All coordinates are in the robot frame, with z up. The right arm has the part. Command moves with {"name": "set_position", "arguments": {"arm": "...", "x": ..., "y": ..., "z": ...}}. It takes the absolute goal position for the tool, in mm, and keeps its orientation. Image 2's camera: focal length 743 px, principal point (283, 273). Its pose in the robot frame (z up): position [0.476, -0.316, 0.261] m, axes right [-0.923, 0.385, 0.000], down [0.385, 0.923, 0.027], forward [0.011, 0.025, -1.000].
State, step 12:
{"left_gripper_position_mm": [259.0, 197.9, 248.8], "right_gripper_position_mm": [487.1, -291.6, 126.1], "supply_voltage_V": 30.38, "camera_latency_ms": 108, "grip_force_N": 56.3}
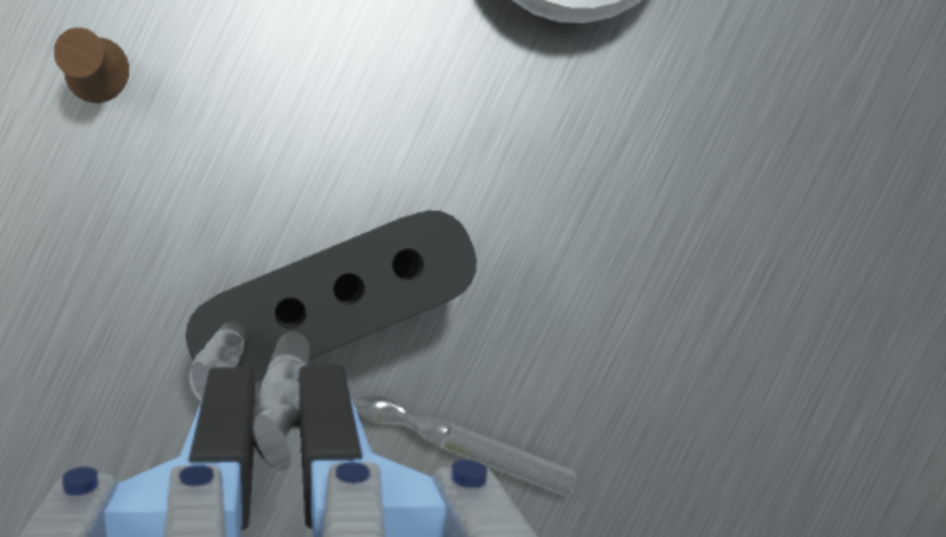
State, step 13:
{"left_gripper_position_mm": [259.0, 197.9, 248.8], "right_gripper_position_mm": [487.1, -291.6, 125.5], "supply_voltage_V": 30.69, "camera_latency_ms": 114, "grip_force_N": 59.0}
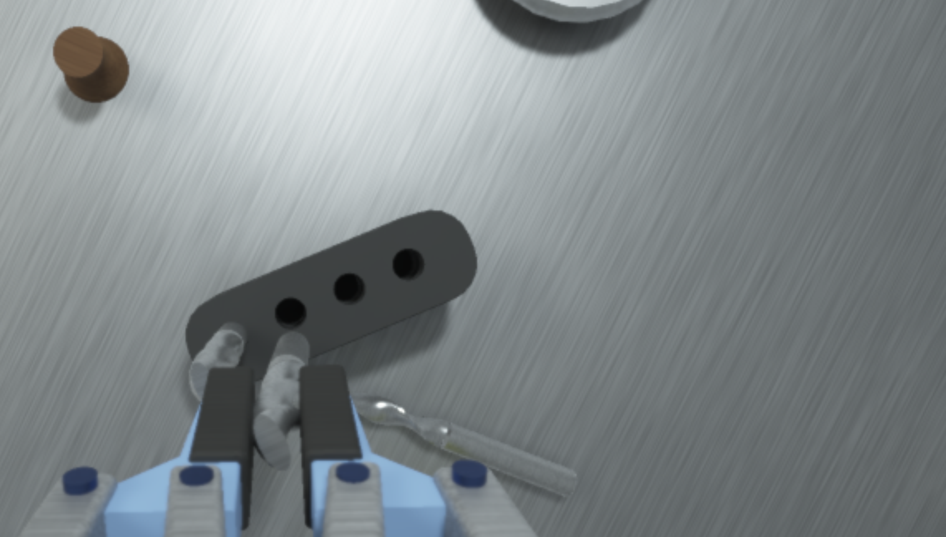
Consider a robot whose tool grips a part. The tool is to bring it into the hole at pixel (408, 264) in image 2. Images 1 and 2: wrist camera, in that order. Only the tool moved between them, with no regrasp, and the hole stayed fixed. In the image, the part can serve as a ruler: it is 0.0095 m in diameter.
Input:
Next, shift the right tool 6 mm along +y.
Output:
{"name": "set_position", "arguments": {"arm": "right", "x": 487.1, "y": -285.6, "z": 125.5}}
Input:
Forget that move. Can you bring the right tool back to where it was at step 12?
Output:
{"name": "set_position", "arguments": {"arm": "right", "x": 487.1, "y": -291.6, "z": 126.1}}
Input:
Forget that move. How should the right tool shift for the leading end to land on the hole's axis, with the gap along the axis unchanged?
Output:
{"name": "set_position", "arguments": {"arm": "right", "x": 445.1, "y": -300.3, "z": 125.5}}
